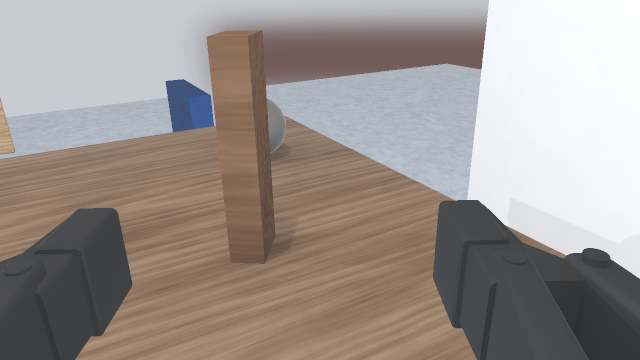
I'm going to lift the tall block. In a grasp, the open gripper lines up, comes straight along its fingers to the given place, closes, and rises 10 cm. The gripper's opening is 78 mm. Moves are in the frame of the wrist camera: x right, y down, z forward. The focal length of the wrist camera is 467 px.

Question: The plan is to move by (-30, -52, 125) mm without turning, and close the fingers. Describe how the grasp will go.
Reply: It's held firmly, and lifts cleanly.
